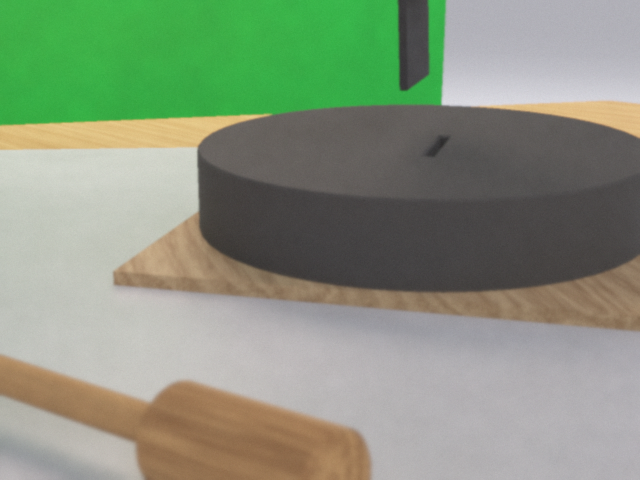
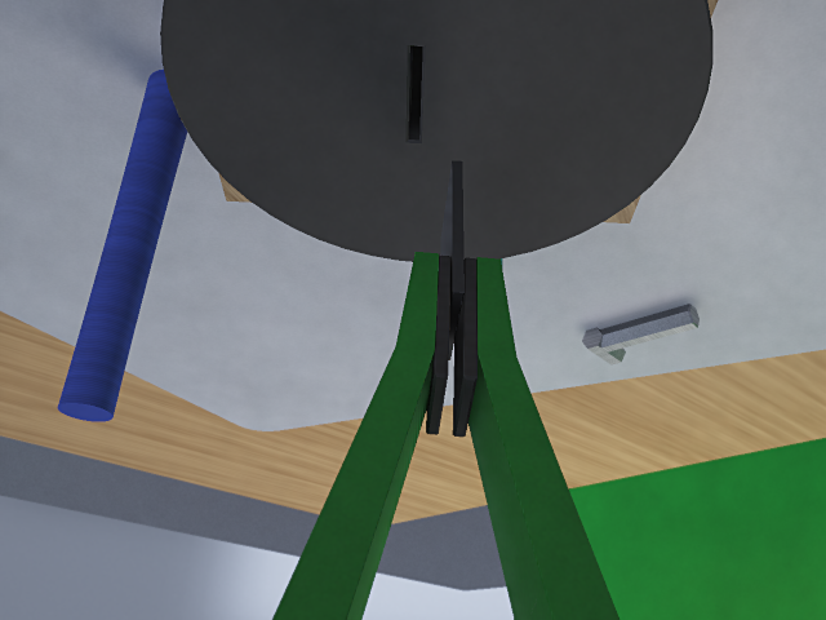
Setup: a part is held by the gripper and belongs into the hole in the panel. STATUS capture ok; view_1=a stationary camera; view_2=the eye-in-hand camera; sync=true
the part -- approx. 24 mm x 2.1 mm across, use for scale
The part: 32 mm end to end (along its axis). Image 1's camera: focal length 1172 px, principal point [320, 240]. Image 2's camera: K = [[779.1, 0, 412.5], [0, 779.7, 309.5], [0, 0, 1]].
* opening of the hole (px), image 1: [436, 145]
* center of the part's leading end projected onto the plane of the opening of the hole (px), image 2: [452, 158]
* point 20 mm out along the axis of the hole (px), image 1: [438, 61]
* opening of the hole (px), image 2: [415, 97]
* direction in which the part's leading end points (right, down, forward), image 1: [0.04, 0.96, 0.29]

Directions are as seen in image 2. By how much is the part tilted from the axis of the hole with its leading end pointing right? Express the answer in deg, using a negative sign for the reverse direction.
-2

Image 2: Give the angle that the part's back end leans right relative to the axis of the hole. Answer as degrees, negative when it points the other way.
2
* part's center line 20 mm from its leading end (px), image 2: [451, 277]
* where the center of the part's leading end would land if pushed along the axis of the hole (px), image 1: [413, 130]

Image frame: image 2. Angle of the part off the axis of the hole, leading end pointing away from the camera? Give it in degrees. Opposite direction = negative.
1

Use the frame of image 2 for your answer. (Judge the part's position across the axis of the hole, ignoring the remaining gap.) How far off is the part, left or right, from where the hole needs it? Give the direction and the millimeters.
8.7 mm right

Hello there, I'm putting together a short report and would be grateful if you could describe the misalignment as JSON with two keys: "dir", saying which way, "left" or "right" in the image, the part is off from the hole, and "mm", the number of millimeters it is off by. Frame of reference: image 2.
{"dir": "right", "mm": 8.7}

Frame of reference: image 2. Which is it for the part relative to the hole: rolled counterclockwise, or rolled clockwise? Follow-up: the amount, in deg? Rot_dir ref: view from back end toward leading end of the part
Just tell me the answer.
2° clockwise

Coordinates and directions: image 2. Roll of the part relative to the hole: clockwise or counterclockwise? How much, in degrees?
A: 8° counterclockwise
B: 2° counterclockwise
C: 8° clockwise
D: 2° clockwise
D
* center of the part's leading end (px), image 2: [451, 200]
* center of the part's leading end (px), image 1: [414, 82]
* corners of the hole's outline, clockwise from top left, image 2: [410, 47], [422, 48], [419, 141], [408, 141]

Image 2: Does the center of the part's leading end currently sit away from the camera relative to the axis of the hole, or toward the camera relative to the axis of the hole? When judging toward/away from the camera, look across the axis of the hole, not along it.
away

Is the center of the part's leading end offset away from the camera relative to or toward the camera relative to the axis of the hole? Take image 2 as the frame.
away
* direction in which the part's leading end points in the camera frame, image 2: [0.02, -0.83, 0.56]
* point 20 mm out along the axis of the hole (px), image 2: [409, 171]
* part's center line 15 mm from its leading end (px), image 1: [414, 22]
